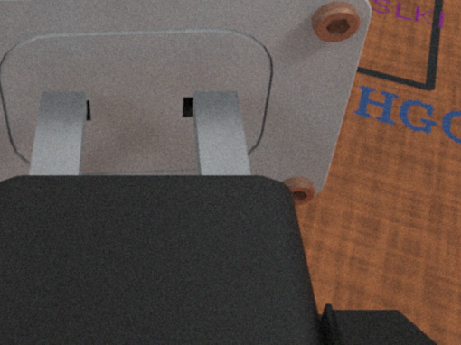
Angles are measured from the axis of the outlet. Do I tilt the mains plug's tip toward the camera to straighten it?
Yes.

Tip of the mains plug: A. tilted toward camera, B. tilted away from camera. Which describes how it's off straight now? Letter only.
B

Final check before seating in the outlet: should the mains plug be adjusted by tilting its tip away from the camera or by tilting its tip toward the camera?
It should be adjusted by tilting its tip 2° toward the camera.

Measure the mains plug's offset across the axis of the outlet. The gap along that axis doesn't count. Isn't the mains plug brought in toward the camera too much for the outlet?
Yes

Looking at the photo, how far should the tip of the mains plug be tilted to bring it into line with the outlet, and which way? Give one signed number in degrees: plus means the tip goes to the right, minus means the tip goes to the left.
-2°

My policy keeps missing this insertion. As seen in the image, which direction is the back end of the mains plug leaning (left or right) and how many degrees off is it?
Left, 2 degrees
